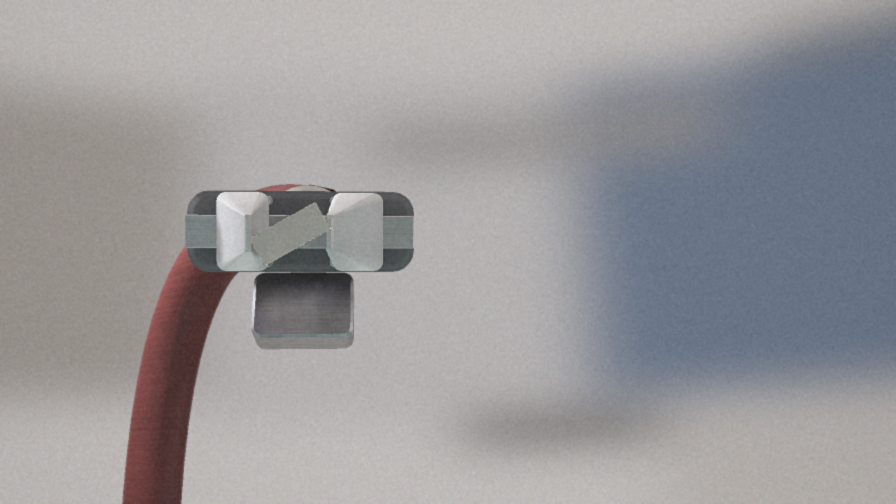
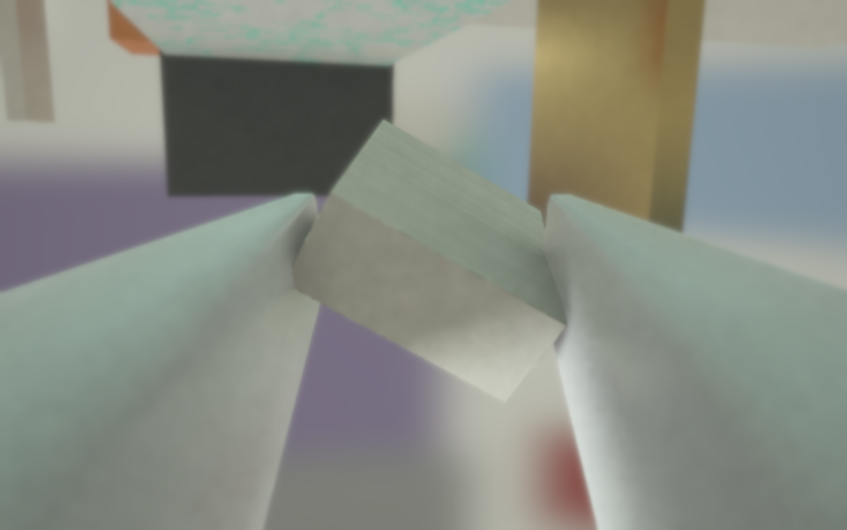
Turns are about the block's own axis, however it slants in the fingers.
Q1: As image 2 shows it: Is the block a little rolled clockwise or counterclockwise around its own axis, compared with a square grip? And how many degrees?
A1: clockwise, 30°
